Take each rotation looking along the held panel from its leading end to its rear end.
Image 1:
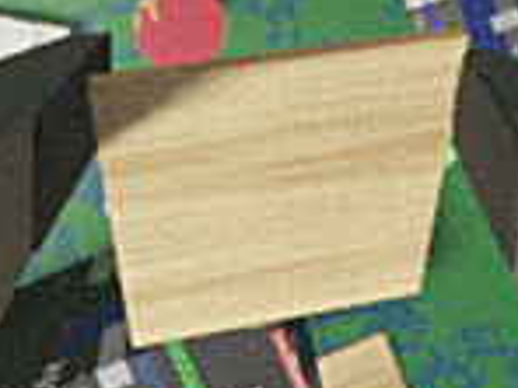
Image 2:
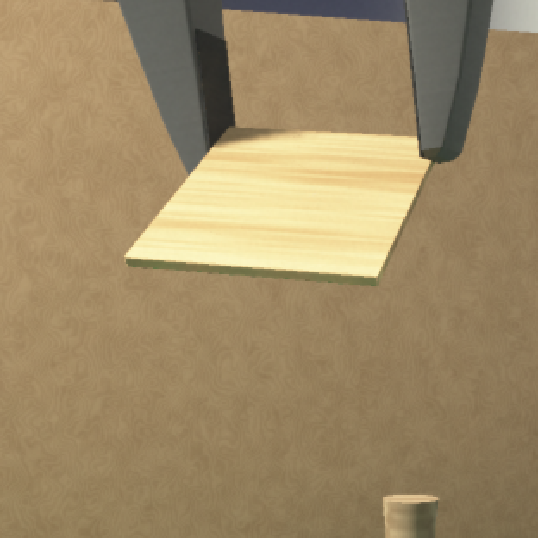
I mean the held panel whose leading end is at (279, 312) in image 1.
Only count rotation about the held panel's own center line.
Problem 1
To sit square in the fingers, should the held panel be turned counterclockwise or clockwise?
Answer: counterclockwise
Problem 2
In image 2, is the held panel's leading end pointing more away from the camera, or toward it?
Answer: toward
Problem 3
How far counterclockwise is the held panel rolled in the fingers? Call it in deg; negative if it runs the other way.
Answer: -13
